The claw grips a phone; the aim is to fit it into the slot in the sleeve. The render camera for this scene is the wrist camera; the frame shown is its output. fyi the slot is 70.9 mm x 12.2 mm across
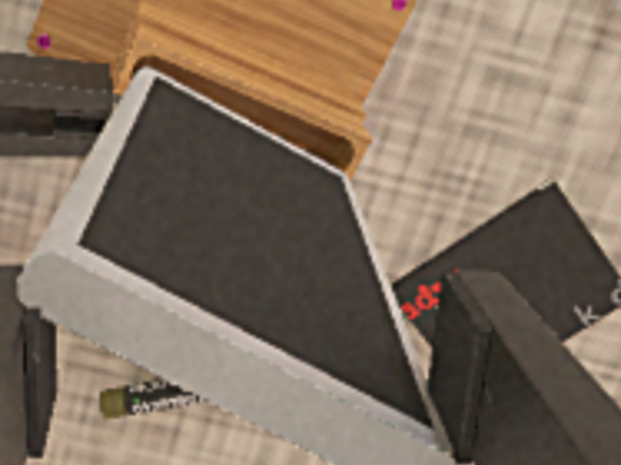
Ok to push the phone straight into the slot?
No. Tilt the phone's rear end 3° to the right, pivoting on its tip. Twist it 5° anticlockwise, as seen from its rear end. Shift the phone 2.0 mm to the right and 2.3 mm toward the viewer. Then guide it straight in.
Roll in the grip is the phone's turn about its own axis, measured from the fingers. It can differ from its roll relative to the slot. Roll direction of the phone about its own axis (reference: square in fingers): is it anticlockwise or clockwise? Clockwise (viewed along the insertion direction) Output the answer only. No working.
Clockwise
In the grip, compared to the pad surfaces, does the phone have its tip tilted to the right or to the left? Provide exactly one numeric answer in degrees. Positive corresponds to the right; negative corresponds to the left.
4
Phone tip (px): (240, 136)
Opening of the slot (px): (243, 115)
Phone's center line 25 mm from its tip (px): (241, 161)
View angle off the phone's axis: 15°
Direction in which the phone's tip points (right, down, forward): [0.07, -0.31, 0.95]
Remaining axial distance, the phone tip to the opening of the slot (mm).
Can't tell exactly at this size: about 0 to 18 mm. A closer look would settle it.
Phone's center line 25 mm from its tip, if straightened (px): (245, 164)
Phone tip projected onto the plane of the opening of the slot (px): (238, 124)
